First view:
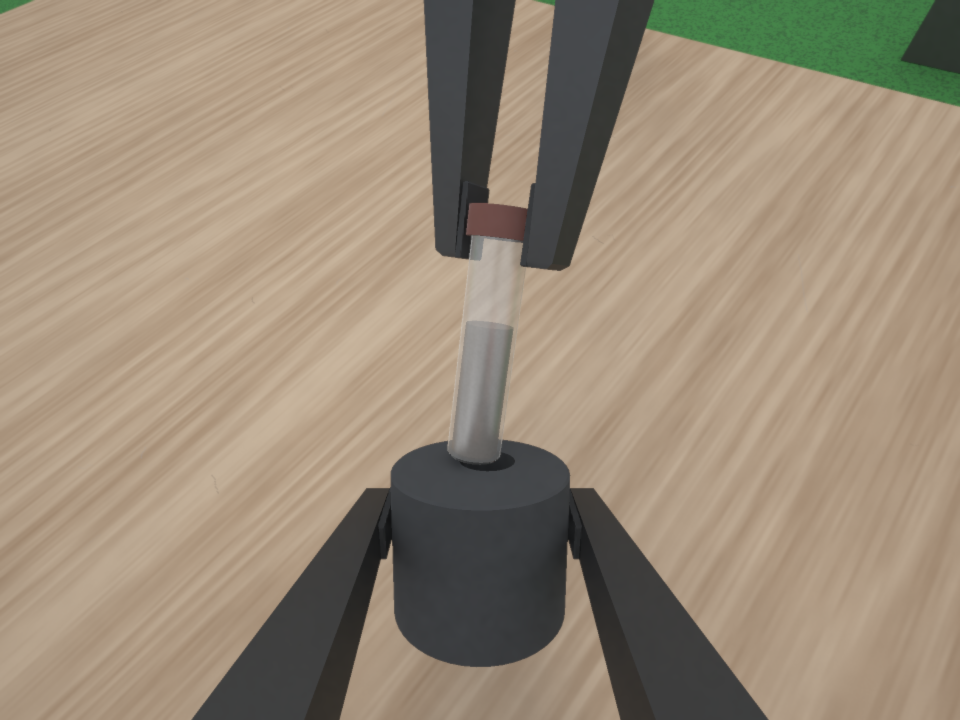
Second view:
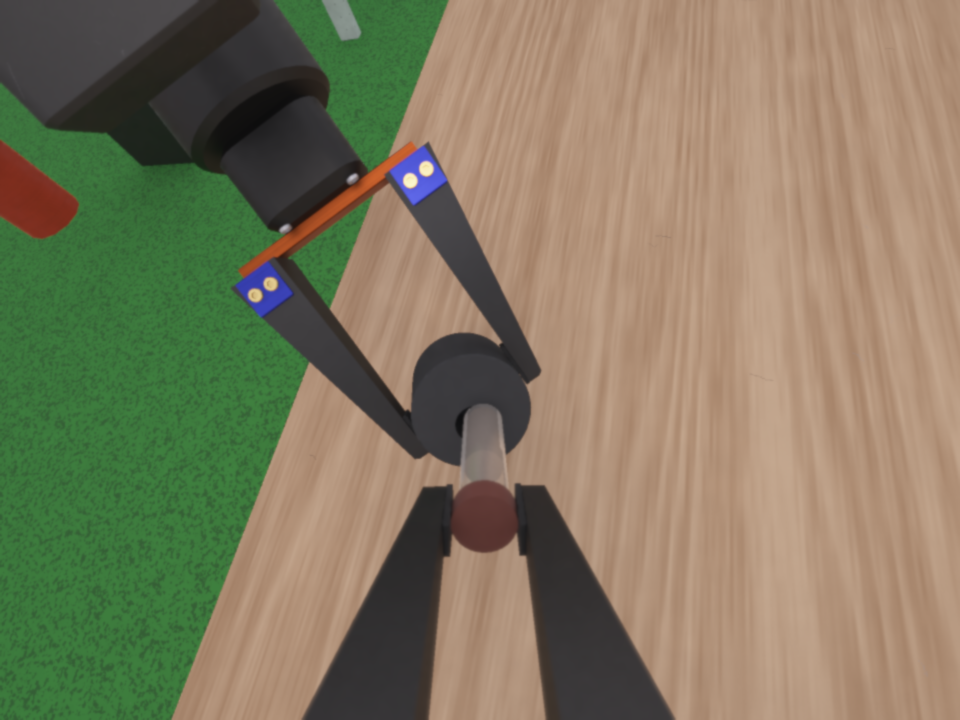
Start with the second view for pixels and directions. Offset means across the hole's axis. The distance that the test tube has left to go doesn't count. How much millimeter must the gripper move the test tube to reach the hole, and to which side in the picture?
4 mm to the left
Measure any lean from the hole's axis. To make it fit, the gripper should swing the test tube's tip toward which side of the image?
Left
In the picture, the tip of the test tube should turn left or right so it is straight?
left
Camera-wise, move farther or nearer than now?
Farther
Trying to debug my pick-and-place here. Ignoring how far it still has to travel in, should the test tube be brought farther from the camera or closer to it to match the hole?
Farther
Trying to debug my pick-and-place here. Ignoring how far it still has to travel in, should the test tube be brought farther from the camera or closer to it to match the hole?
Farther
